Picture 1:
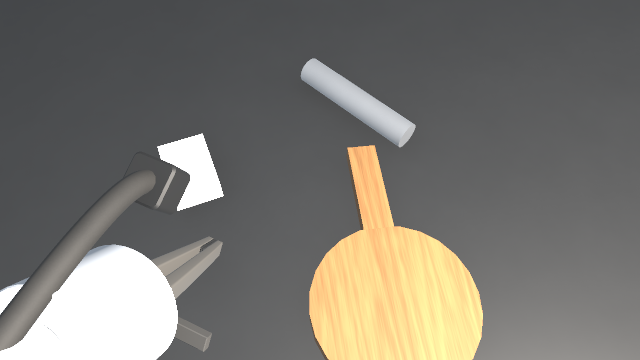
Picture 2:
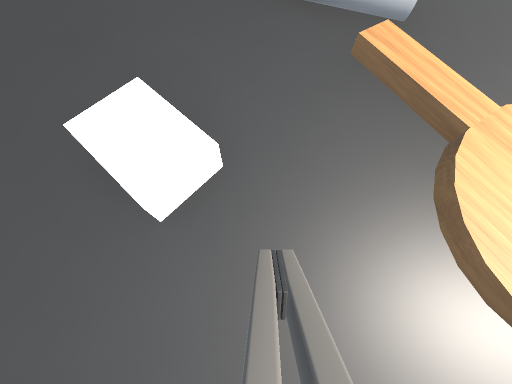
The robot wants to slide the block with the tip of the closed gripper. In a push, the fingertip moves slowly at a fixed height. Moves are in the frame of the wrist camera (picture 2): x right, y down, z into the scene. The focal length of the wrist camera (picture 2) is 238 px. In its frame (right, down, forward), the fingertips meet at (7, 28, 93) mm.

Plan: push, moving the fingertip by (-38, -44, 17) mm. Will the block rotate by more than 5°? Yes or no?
Yes

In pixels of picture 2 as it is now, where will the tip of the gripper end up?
(189, 156)

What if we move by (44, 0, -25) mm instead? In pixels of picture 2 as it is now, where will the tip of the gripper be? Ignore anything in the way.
(435, 288)

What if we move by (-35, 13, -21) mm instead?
(166, 325)
